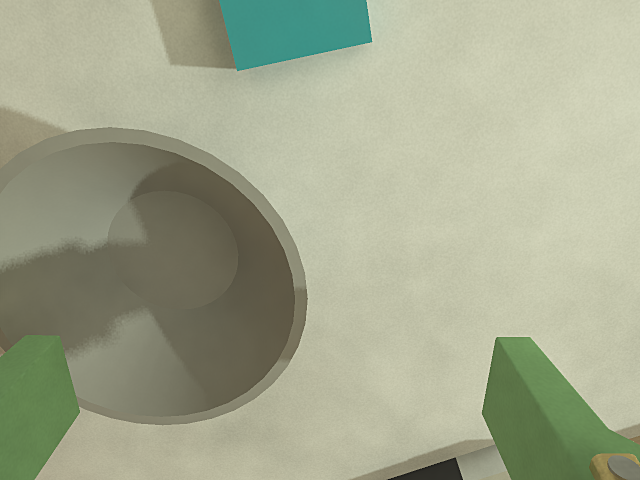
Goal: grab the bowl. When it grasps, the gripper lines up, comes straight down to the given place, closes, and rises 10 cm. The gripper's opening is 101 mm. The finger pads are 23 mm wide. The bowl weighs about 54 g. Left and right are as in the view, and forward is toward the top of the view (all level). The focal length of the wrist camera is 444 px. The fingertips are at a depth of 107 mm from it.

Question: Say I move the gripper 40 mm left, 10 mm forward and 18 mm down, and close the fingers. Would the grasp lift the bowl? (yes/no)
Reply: no
